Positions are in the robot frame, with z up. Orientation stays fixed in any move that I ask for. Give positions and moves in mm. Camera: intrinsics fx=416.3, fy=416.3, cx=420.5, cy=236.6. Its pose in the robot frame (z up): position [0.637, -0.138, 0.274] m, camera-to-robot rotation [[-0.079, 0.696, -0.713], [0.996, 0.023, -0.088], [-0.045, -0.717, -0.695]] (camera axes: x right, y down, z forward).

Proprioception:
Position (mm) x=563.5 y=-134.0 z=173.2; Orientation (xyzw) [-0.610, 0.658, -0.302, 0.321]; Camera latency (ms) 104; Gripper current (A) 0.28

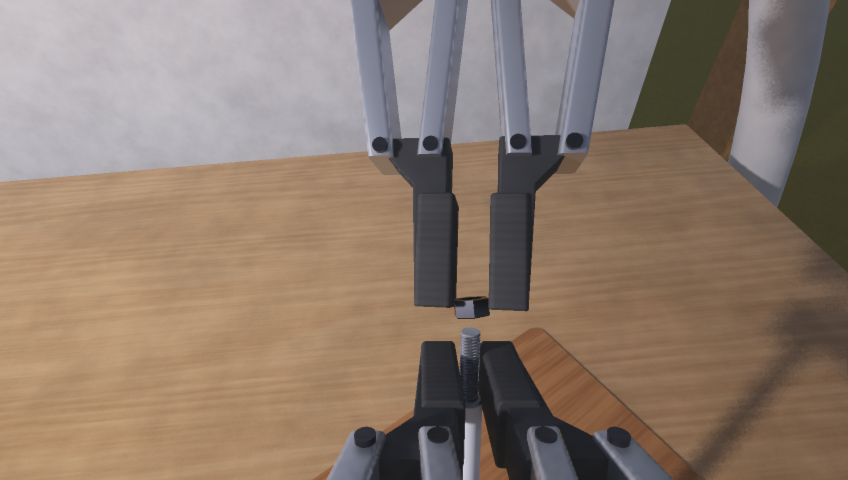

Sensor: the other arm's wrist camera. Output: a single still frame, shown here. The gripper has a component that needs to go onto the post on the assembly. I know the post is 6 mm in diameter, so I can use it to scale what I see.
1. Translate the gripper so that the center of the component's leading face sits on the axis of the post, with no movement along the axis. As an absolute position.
x=563.6 y=-134.3 z=173.3

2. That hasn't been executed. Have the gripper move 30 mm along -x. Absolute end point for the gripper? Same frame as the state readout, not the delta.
x=533.5 y=-134.0 z=173.2
